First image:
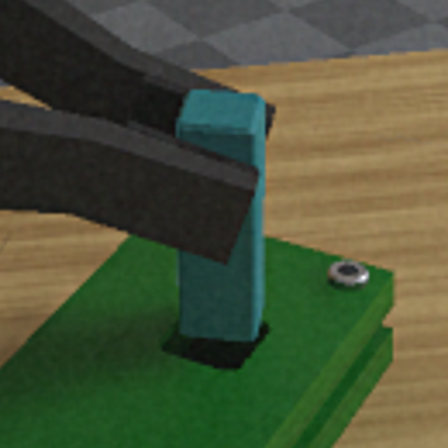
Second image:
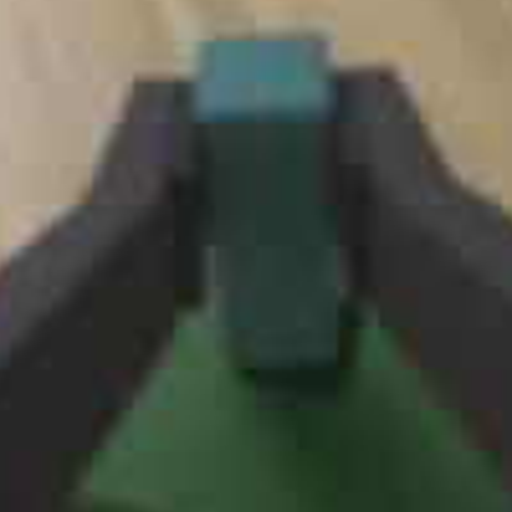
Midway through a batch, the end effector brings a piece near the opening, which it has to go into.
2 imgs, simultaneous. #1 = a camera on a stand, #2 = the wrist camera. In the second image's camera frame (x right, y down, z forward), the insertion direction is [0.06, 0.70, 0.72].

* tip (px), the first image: (222, 319)
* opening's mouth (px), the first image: (214, 336)
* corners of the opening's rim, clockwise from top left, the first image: (196, 303), (270, 325), (233, 371), (157, 347)
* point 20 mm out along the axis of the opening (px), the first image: (212, 220)
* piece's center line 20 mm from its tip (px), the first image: (221, 203)
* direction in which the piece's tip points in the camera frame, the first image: [0.03, 0.93, 0.37]
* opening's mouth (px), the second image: (300, 339)
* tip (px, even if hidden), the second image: (279, 325)
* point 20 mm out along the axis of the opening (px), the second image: (296, 213)
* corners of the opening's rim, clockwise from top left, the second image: (261, 284), (369, 306), (342, 397), (227, 372)
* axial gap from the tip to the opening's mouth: 1.5 mm
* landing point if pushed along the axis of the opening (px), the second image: (279, 333)
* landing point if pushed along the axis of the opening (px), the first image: (222, 328)
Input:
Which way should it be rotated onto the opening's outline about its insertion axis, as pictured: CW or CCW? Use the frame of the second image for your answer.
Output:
CW
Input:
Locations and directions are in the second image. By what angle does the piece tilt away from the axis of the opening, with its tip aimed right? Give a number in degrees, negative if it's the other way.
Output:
+1
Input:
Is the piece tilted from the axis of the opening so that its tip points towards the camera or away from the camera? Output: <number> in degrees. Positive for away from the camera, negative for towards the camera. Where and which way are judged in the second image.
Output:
0
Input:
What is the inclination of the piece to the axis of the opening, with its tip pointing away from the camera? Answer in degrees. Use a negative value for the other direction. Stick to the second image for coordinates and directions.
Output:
0
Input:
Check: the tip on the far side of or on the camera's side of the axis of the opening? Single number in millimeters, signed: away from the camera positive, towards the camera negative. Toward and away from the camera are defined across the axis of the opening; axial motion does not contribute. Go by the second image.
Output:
+0.8
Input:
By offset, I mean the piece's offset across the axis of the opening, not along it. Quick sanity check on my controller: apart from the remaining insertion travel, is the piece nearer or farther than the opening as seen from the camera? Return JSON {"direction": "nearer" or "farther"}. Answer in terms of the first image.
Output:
{"direction": "farther"}
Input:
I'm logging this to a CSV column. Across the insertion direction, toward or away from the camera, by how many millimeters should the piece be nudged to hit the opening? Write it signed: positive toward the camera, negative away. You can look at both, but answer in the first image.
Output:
2.0
